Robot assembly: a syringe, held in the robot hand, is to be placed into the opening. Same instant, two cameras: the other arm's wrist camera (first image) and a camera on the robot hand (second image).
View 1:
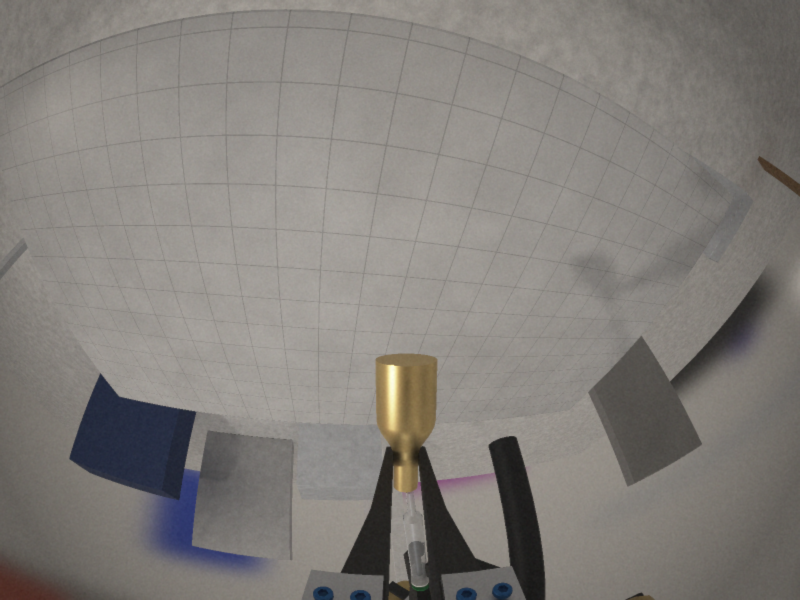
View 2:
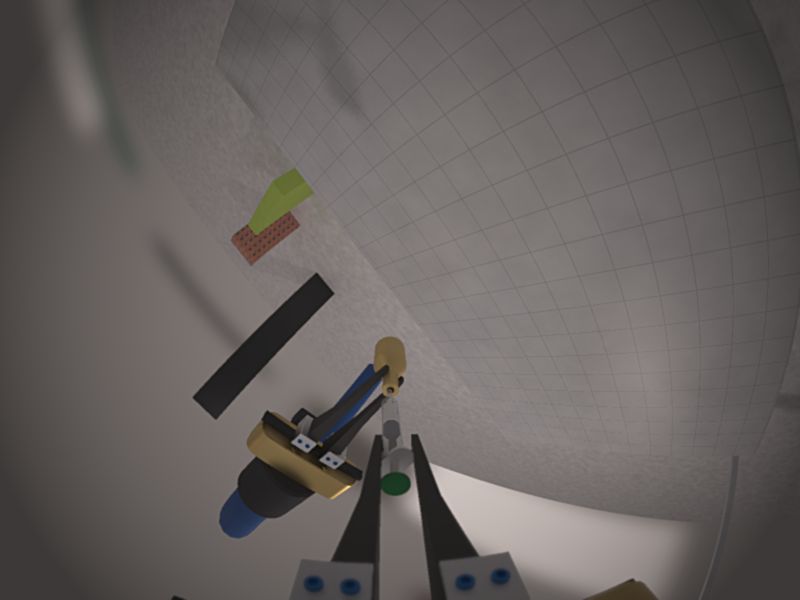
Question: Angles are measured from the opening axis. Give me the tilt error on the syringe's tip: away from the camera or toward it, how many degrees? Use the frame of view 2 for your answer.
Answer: Away from the camera, 10°

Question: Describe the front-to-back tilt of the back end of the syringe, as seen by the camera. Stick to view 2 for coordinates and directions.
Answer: Leaning toward the camera

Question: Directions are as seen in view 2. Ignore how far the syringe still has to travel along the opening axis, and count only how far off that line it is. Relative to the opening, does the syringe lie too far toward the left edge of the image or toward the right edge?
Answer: It lies too far toward the left edge.

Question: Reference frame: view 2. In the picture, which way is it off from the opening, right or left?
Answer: left

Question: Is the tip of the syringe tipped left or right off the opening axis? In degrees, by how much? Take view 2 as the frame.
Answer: 1° left

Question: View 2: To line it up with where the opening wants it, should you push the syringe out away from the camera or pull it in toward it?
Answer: Push out

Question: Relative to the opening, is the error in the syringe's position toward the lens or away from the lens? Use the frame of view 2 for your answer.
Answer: Toward the lens
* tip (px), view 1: (409, 491)
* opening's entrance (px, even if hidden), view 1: (405, 485)
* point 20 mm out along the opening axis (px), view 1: (405, 514)
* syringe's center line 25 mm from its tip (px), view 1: (413, 521)
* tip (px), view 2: (389, 391)
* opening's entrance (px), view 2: (390, 390)
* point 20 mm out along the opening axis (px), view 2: (390, 406)
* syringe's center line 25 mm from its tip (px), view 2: (390, 406)
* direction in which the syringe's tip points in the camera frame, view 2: [-0.06, -0.12, 0.99]
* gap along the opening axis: 4.5 mm
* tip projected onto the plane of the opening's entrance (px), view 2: (389, 388)
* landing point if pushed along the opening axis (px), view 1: (409, 484)
